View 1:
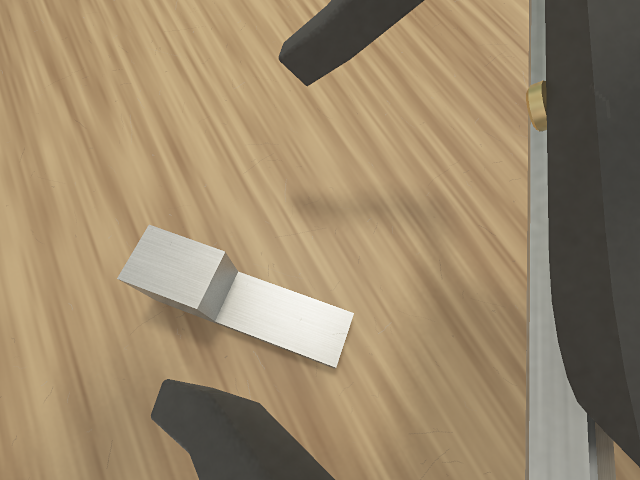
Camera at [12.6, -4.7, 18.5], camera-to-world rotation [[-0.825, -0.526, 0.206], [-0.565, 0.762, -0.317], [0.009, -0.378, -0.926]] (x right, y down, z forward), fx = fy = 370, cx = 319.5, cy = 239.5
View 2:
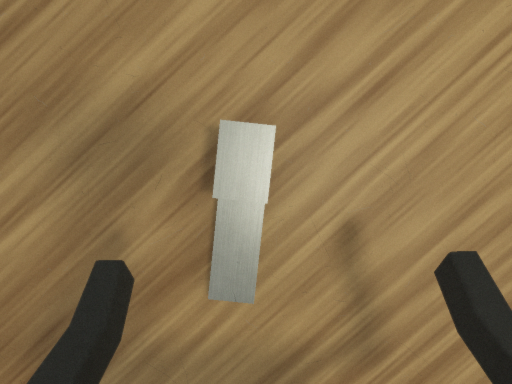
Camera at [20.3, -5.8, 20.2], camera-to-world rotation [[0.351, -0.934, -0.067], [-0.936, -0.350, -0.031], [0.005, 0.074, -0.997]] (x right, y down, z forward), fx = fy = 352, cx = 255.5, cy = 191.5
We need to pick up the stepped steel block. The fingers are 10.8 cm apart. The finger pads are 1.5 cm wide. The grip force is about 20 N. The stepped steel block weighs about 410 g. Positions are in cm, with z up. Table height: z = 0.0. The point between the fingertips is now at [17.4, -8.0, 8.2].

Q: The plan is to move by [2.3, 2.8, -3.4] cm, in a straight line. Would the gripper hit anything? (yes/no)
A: no
